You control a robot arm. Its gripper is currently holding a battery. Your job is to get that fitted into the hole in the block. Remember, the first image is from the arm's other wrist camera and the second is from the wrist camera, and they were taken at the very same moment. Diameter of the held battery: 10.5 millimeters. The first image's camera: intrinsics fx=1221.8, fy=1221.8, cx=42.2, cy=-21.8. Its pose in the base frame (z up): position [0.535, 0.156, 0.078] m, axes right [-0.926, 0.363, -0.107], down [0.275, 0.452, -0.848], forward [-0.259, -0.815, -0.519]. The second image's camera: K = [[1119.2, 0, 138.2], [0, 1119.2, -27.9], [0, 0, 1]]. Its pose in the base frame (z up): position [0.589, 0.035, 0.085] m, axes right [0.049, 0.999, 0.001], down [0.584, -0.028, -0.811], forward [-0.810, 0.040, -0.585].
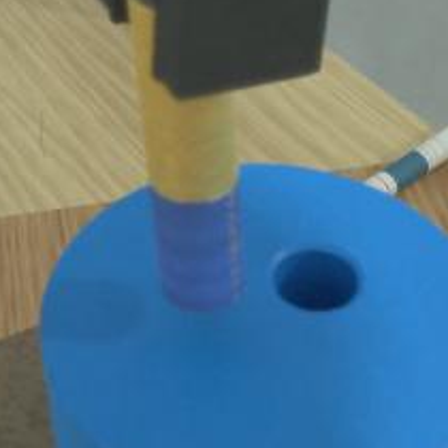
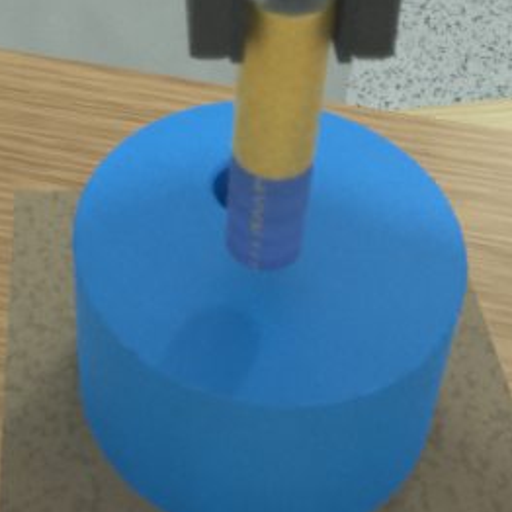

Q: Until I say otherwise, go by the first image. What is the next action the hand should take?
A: Move the battery 14 mm to the right and 7 mm away from the viewer. Then guide it straight in.
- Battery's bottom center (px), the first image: (202, 283)
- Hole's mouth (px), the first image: (315, 276)
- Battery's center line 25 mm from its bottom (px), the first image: (188, 125)
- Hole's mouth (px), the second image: (248, 185)
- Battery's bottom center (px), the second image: (263, 241)
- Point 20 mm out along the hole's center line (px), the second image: (257, 86)
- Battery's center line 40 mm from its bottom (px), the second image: (287, 15)
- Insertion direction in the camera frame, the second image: [0.00, 0.81, 0.58]
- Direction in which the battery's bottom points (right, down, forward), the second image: [0.00, 0.80, 0.61]
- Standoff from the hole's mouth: 6 mm
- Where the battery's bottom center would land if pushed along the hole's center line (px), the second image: (260, 269)
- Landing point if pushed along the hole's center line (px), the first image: (204, 316)

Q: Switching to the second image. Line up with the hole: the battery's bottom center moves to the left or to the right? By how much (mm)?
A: Left, 3 mm

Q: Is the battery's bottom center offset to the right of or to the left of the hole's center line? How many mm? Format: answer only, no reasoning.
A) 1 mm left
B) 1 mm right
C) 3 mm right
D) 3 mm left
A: C

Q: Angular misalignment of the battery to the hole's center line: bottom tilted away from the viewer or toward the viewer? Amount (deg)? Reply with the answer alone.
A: Away, 1°
